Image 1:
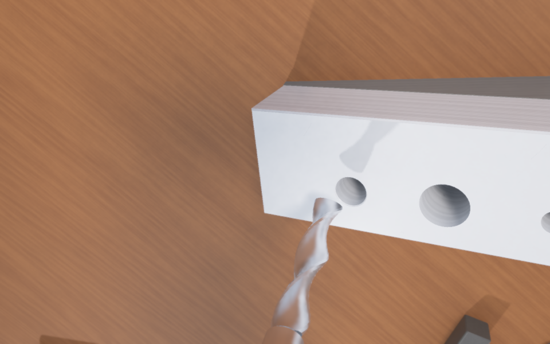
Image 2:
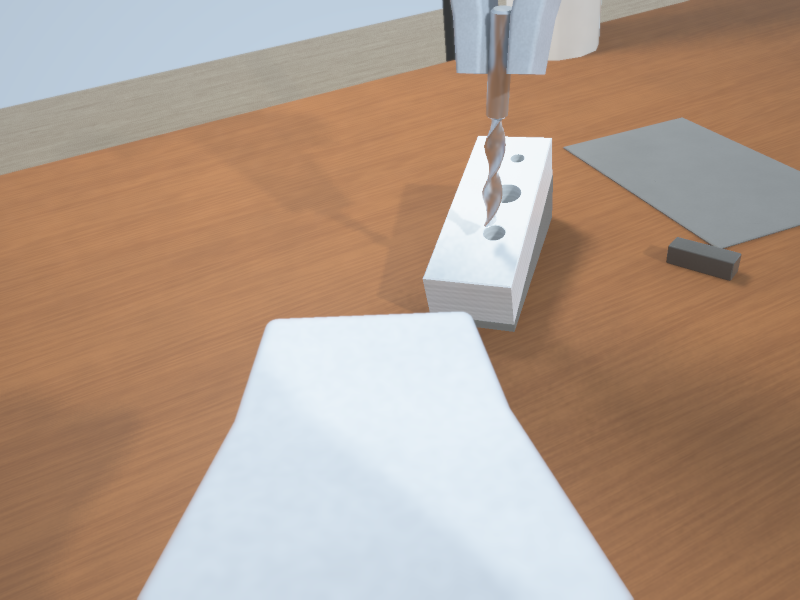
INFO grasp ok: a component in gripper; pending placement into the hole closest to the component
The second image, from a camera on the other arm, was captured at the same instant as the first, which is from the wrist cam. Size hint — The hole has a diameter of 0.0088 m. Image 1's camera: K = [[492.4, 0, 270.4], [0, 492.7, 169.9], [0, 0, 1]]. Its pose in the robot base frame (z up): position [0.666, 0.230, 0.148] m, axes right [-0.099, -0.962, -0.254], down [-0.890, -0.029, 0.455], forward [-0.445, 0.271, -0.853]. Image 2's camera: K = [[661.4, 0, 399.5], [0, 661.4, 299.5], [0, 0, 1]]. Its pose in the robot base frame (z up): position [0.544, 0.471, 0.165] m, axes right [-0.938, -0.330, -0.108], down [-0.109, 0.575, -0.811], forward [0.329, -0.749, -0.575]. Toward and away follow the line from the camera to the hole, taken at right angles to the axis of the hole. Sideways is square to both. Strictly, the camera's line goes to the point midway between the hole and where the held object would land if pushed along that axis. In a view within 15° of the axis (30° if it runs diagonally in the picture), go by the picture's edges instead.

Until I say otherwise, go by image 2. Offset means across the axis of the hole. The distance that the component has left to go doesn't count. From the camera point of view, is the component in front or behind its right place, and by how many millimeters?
In front, 2.9 mm

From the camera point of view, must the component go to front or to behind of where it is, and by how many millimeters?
To behind, 2.9 mm

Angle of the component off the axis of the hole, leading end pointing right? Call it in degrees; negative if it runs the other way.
-7.7

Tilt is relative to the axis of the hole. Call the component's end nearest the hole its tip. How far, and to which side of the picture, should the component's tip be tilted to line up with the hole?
7.7° to the right

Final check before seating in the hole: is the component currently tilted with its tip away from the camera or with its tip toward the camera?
It is tilted with its tip 8.0° toward the camera.

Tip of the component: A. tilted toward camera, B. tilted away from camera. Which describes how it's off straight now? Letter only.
A

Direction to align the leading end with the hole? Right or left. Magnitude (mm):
right, 1.0 mm

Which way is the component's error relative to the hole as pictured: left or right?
Left
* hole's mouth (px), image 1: (350, 191)
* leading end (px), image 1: (328, 204)
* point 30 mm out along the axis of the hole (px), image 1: (306, 254)
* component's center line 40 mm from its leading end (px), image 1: (290, 323)
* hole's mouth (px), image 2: (494, 232)
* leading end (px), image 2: (490, 222)
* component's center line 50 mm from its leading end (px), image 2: (497, 97)
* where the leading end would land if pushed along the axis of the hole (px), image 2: (492, 237)
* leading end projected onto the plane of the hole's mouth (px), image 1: (339, 189)
